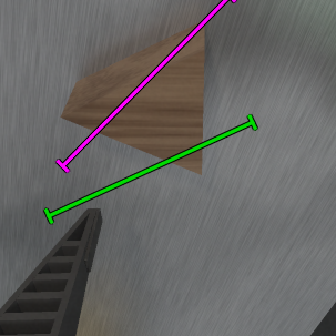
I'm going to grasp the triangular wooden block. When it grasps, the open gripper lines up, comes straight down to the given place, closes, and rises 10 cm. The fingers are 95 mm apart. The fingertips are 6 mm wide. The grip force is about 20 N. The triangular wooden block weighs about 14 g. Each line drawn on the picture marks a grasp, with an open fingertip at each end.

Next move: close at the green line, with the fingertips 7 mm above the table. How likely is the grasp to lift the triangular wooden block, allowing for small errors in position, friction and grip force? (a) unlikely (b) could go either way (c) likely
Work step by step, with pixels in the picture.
Open fingertips: [48, 216] and [252, 122]
Way in: clear.
The fingers overlap it by 14 mm from their tips.
They only catch its edge, so the first finger pushes it aside.
Answer: a
